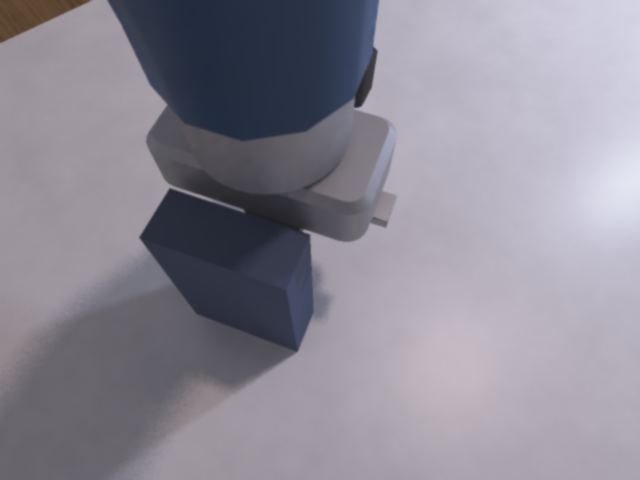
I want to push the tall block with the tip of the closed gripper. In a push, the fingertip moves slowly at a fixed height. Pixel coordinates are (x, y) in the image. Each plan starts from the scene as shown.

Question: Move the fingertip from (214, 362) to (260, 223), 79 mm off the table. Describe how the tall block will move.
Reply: It starts to tip over.

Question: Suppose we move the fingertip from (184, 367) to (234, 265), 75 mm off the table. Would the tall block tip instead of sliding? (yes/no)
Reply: yes
